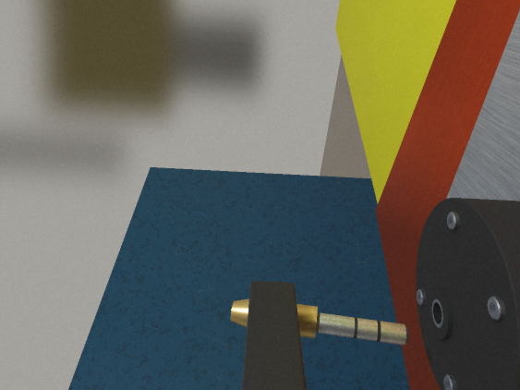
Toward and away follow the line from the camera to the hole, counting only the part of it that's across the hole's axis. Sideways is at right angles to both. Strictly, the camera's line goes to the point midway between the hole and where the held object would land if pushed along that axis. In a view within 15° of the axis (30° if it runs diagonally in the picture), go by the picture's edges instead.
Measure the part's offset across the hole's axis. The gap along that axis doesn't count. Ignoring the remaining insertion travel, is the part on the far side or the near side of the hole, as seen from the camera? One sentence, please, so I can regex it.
It is on the near side.
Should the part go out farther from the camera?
Yes
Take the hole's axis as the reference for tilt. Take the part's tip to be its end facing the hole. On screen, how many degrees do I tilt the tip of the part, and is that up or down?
5.2°, up
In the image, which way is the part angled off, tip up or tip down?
Tip down
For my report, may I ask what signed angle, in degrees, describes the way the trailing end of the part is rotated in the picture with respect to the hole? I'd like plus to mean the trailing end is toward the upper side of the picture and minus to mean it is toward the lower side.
+5.2°
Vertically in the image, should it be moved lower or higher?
Higher
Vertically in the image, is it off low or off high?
Low
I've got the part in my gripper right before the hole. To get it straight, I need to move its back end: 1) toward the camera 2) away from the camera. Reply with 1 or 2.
1
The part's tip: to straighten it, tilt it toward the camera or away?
Away, by 7.2°.
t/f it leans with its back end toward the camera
false
